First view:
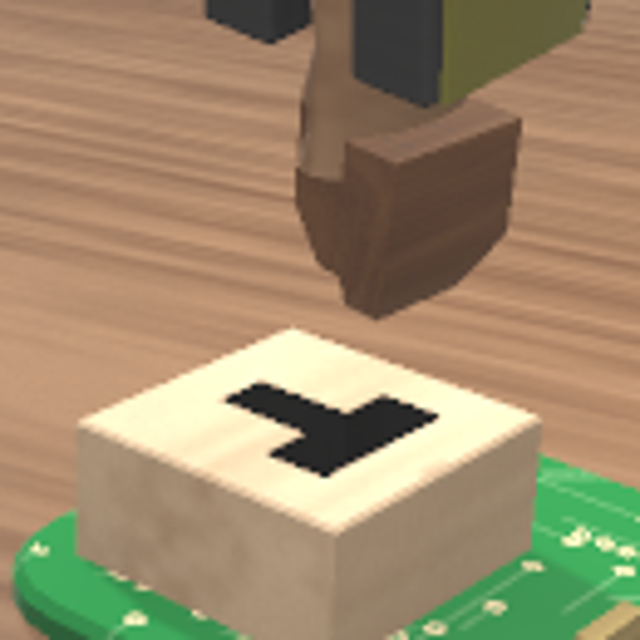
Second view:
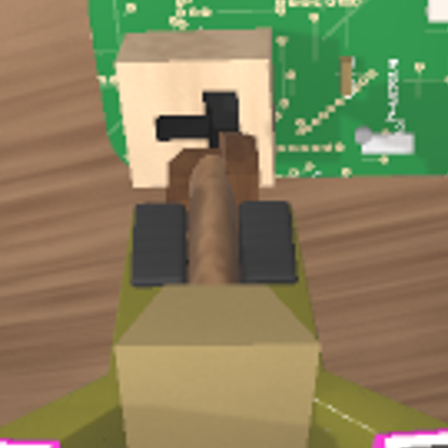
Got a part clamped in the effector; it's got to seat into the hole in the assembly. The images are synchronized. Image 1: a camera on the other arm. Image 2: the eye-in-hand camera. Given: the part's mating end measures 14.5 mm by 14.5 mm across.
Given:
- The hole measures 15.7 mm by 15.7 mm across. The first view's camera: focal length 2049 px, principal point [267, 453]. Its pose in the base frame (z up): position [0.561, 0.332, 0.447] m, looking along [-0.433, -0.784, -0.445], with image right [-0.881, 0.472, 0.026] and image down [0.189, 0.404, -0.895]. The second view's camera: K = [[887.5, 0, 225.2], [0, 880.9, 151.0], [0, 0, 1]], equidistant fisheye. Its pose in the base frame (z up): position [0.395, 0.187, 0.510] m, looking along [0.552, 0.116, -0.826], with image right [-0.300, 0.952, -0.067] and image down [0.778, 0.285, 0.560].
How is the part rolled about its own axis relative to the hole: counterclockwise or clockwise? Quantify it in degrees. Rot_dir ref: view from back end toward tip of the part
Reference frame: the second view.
clockwise, 4°
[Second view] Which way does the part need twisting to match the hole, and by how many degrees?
Counterclockwise, 4°
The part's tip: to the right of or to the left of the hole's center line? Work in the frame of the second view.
right
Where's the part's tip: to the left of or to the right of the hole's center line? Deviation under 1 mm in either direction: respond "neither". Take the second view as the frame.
right
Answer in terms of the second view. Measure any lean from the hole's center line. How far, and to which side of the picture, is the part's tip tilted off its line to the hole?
6° to the left
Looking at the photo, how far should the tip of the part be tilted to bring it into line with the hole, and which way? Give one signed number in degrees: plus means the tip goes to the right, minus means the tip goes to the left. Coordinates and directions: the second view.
6°
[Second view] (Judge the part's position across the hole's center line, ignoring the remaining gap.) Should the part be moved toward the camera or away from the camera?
away from the camera
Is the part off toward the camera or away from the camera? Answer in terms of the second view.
toward the camera
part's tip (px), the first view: [372, 282]
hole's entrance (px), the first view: [311, 417]
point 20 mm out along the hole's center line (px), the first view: [320, 188]
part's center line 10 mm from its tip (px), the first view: [384, 167]
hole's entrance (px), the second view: [197, 127]
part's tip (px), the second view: [211, 154]
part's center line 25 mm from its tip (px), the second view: [213, 254]
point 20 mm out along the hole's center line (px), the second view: [186, 192]
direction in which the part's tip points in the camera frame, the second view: [-0.02, -0.60, 0.80]
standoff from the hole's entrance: 12.4 mm
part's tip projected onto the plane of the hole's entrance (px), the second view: [216, 116]
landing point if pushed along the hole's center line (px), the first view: [365, 421]
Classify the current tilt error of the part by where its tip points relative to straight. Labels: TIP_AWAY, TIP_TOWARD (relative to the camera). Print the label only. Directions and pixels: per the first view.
TIP_AWAY
